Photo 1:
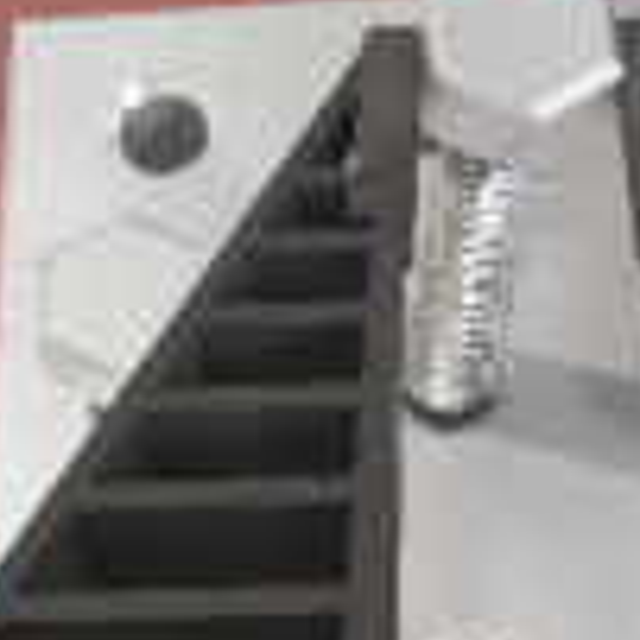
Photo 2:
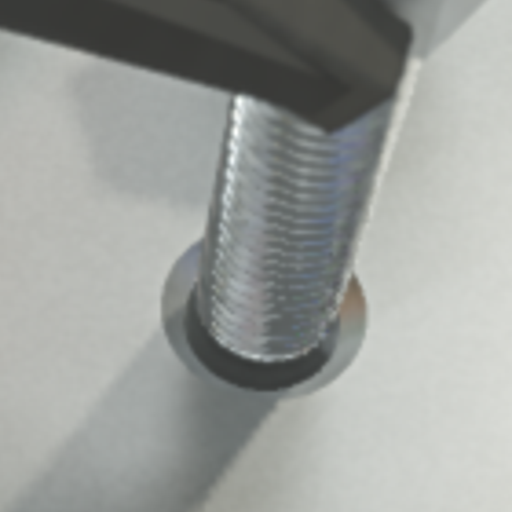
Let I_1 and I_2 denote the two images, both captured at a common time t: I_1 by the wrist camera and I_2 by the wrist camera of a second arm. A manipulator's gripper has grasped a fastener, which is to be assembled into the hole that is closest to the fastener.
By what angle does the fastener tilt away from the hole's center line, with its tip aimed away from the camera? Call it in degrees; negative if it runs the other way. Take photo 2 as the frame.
8
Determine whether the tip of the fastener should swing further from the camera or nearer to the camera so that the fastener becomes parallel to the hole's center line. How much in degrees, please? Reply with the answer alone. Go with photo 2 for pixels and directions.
nearer, 8°
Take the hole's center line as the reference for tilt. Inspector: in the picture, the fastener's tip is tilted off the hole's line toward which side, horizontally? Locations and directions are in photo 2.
Left
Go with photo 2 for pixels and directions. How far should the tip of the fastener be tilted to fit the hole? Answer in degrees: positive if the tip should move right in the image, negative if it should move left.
+2°
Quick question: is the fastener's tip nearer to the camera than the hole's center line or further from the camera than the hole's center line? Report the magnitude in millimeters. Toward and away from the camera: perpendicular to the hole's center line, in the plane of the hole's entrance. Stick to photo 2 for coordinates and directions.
0.0 mm
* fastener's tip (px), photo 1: [448, 368]
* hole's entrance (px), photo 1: [448, 376]
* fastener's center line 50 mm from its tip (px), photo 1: [496, 153]
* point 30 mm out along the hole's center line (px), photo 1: [441, 267]
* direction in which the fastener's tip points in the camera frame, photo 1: [-0.11, 0.63, 0.76]
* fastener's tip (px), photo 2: [266, 295]
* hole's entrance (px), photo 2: [264, 310]
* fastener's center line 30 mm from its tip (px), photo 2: [308, 136]
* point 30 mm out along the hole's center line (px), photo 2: [303, 104]
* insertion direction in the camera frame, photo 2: [0.01, 0.47, 0.88]
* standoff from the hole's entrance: 2.4 mm
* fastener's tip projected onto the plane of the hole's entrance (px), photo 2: [263, 310]
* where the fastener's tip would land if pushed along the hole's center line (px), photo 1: [448, 376]
